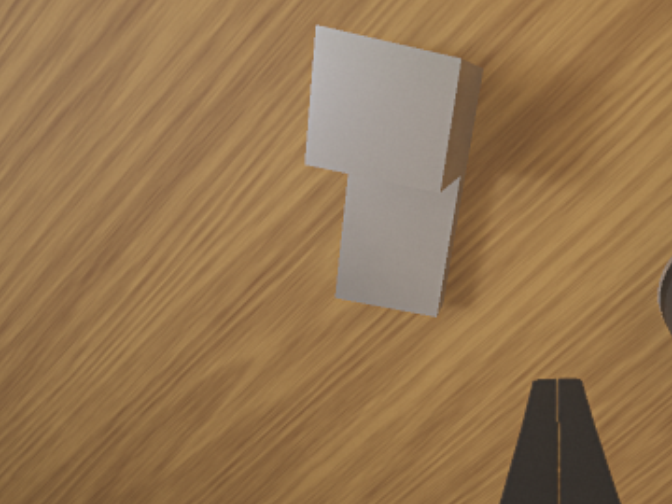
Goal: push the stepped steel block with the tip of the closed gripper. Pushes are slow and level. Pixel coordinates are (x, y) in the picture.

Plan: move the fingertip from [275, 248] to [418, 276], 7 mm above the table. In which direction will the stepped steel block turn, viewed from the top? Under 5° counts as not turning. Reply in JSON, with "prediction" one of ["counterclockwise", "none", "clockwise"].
{"prediction": "counterclockwise"}
